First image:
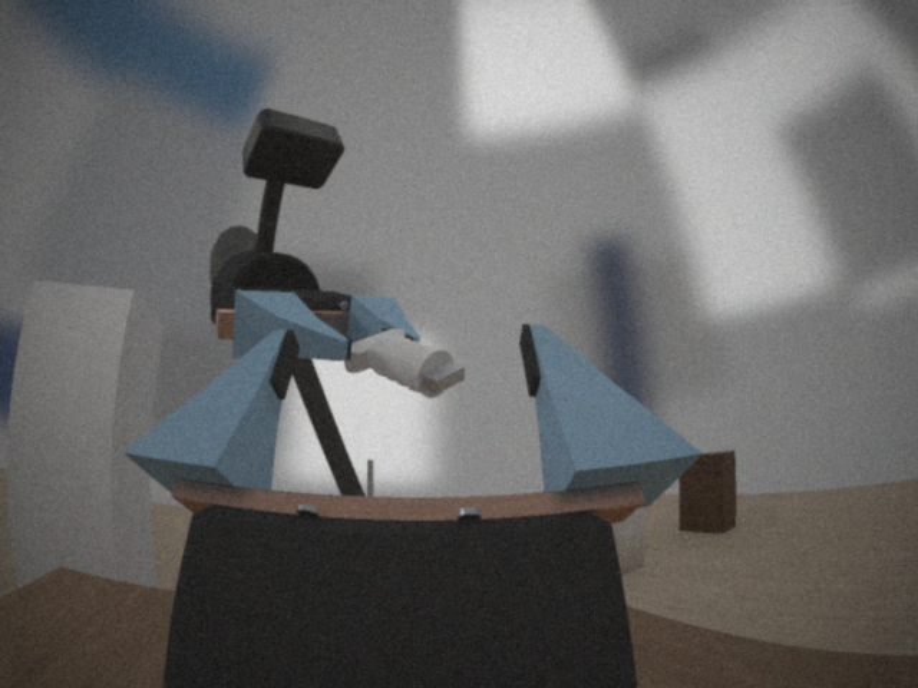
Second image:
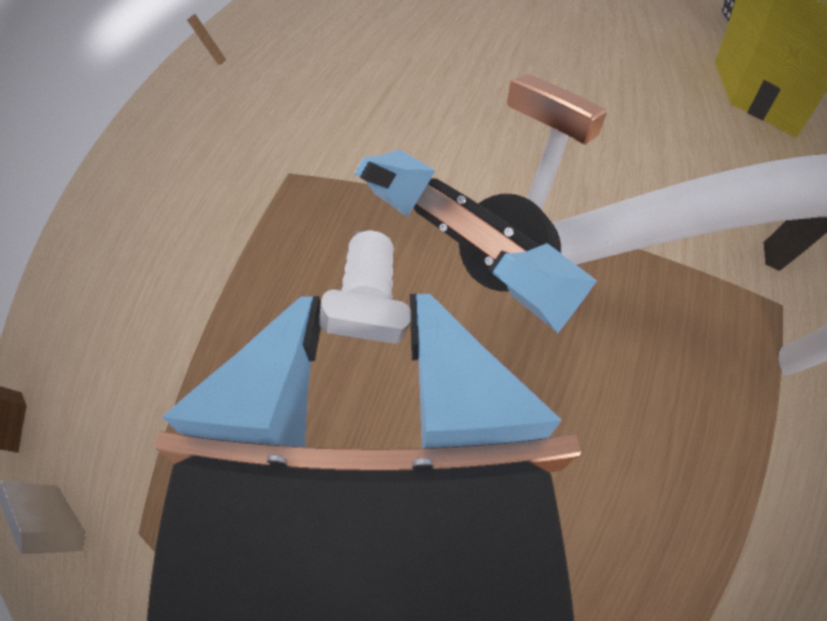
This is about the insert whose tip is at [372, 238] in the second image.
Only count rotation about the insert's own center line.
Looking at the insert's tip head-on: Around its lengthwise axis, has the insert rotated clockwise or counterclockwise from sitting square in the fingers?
counterclockwise

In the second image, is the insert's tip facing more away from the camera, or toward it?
away

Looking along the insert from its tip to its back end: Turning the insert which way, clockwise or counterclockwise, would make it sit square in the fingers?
clockwise
